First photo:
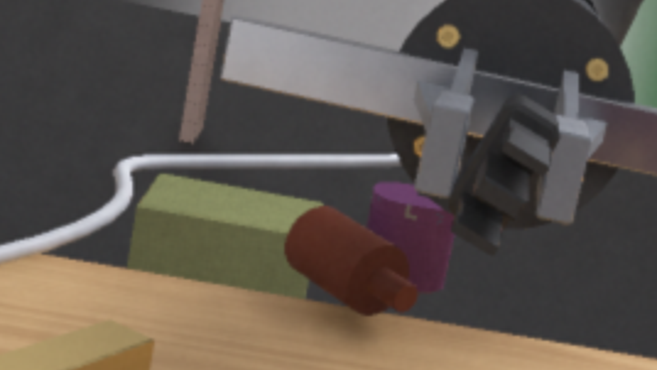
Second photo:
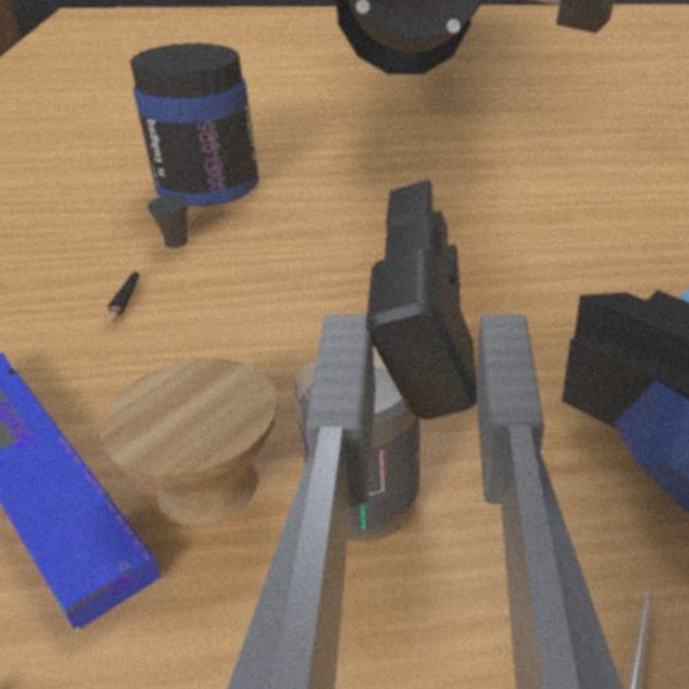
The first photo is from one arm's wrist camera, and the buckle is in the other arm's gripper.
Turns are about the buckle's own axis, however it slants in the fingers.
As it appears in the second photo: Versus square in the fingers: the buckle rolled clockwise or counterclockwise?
counterclockwise
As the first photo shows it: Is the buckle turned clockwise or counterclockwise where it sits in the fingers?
clockwise
